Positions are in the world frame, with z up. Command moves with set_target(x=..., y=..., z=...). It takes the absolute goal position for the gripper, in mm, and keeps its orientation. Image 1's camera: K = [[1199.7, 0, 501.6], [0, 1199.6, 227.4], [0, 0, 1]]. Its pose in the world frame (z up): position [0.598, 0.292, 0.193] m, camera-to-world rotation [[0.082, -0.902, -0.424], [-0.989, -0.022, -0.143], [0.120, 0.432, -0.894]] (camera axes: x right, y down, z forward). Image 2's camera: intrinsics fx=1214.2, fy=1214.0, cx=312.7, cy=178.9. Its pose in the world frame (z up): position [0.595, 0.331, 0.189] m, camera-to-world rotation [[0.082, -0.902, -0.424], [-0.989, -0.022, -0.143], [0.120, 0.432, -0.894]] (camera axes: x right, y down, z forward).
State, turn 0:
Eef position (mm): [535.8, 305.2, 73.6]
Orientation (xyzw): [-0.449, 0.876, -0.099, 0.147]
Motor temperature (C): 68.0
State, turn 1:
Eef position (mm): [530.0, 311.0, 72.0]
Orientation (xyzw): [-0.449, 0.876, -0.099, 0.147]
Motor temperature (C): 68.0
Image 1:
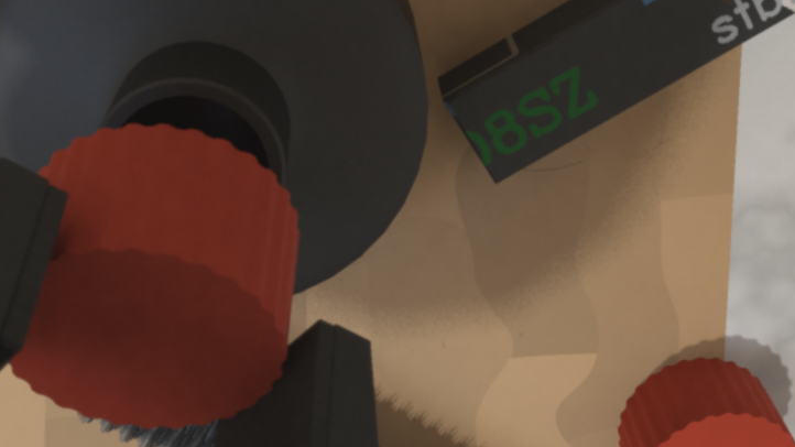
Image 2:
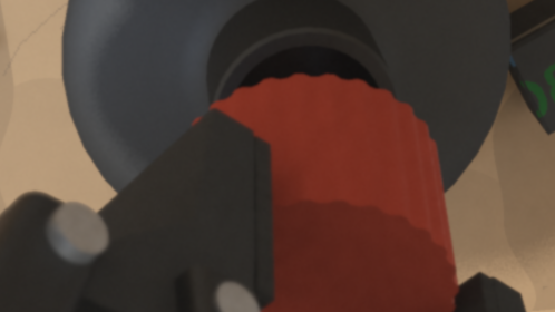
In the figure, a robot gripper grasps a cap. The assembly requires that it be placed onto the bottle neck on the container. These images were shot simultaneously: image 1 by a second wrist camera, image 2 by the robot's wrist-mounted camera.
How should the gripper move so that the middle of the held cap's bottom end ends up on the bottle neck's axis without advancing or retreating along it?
set_target(x=531.9, y=309.7, z=72.0)
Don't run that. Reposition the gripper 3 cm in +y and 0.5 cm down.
set_target(x=530.0, y=341.0, z=67.0)
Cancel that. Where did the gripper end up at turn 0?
[535.8, 305.2, 73.6]
